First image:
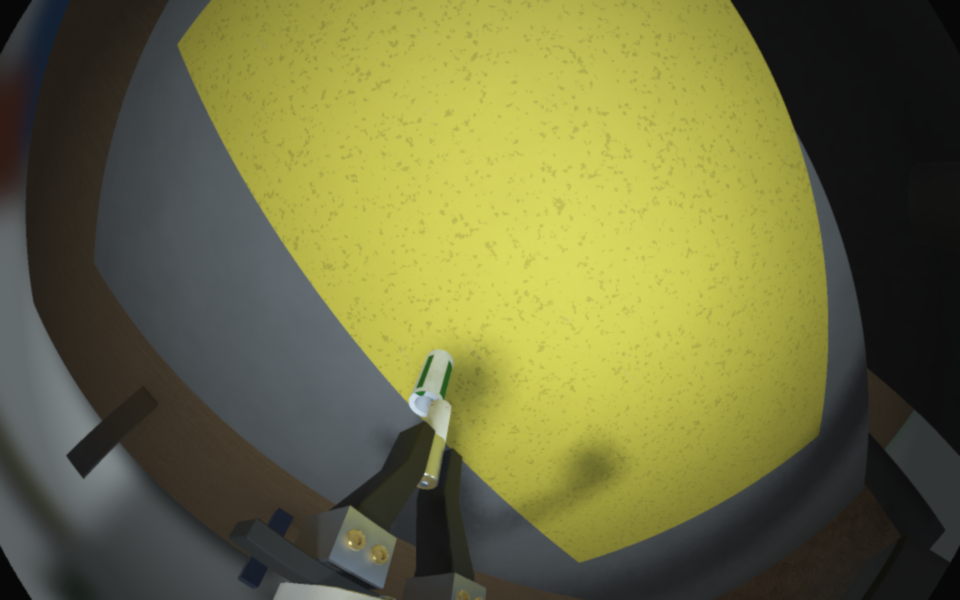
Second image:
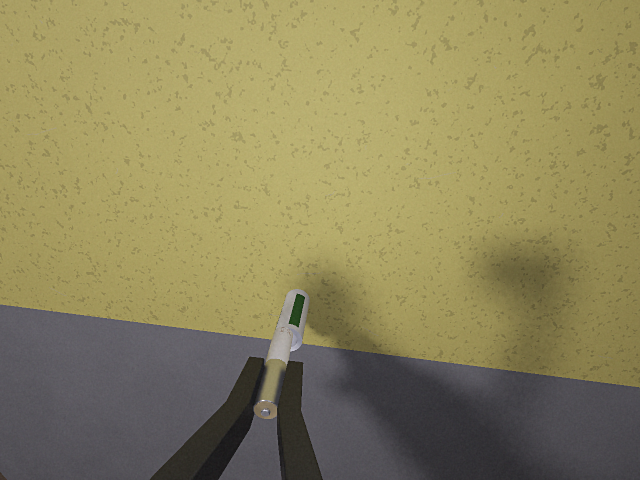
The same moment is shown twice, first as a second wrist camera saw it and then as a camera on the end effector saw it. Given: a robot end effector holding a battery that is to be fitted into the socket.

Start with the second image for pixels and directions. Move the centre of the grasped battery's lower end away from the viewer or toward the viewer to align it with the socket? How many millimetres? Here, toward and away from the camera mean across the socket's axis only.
Away, 12.2 mm
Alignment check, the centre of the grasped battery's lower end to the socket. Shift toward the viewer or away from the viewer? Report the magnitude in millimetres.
Away, 12.2 mm
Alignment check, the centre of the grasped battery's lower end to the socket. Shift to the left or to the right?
Right
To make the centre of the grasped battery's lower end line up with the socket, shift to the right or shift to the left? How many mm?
Right, 3.0 mm
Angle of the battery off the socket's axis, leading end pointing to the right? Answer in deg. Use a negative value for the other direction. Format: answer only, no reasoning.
-1.9
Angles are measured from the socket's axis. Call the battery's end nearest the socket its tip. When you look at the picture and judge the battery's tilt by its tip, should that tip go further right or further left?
The tip should go further right.
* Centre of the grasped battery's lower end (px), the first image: (440, 407)
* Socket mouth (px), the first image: (425, 404)
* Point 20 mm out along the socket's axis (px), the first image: (416, 431)
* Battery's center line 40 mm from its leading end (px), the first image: (425, 474)
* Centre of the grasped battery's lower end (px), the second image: (283, 334)
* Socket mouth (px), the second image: (287, 339)
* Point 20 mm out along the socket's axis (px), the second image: (280, 366)
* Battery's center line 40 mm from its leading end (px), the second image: (268, 401)
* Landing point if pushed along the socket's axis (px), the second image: (286, 322)
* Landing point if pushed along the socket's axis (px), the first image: (443, 393)
